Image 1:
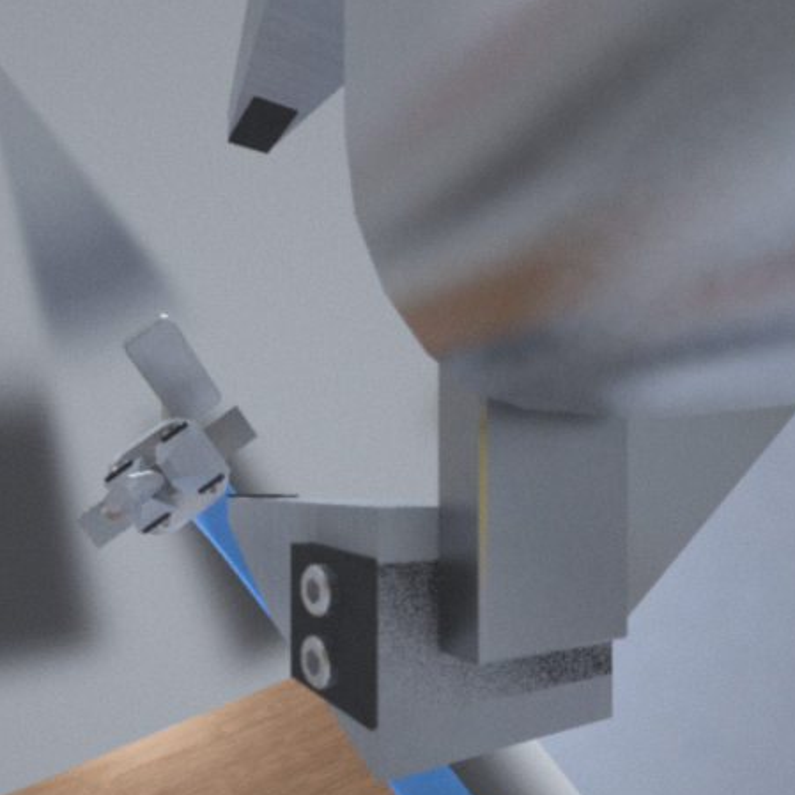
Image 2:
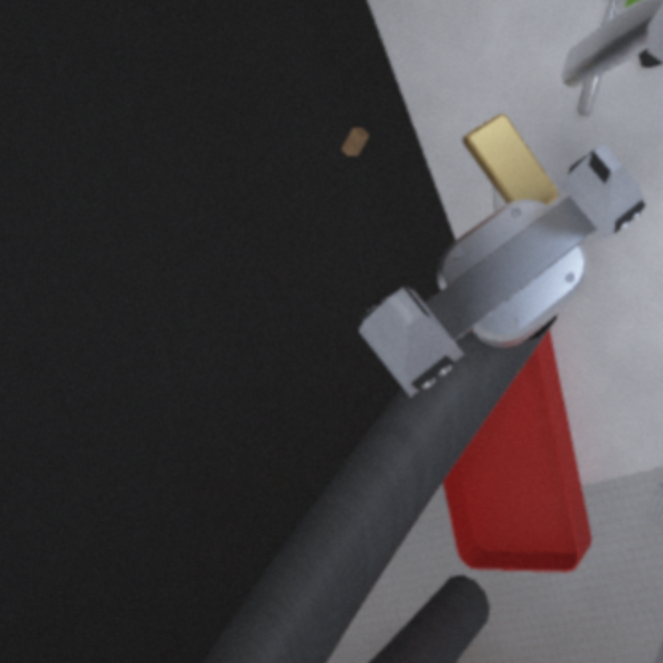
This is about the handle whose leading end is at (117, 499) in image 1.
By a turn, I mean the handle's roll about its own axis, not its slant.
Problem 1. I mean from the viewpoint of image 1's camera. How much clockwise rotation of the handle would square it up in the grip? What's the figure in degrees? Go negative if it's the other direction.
17
